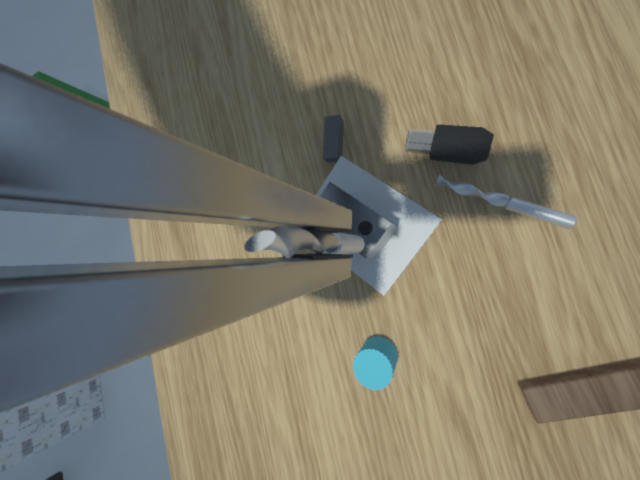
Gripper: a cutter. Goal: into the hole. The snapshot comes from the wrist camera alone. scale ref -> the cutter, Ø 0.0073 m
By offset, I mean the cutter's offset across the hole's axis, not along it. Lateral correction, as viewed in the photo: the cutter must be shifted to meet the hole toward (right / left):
Left
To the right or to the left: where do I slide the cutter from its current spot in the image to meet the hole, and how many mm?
To the left, 2.9 mm
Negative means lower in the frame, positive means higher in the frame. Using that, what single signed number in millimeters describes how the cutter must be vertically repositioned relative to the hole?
+8.4 mm
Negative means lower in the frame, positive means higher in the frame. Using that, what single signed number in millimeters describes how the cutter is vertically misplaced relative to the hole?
-8.4 mm
